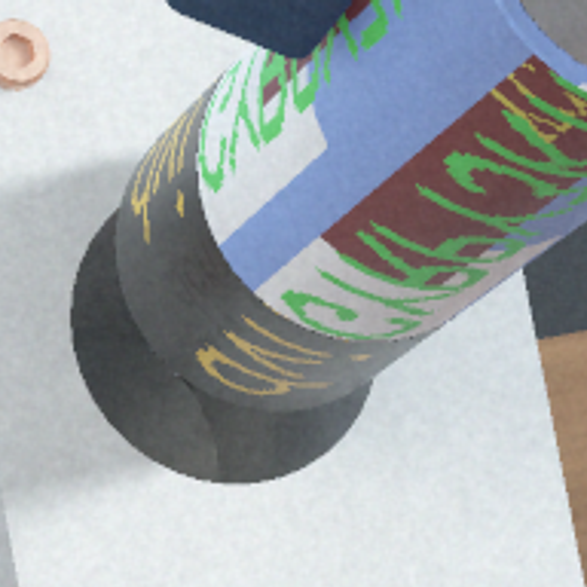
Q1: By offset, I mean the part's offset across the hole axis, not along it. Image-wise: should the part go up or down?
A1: Down
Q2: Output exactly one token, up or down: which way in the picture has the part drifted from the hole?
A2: up
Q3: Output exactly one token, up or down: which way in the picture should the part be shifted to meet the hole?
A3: down
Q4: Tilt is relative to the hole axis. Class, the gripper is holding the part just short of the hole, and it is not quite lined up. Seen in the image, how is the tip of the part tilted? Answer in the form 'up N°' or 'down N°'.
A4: up 2°
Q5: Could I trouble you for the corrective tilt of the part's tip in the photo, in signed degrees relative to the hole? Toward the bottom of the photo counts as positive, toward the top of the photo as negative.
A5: +2°
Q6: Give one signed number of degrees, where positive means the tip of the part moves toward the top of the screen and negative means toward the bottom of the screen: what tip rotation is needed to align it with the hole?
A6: -2
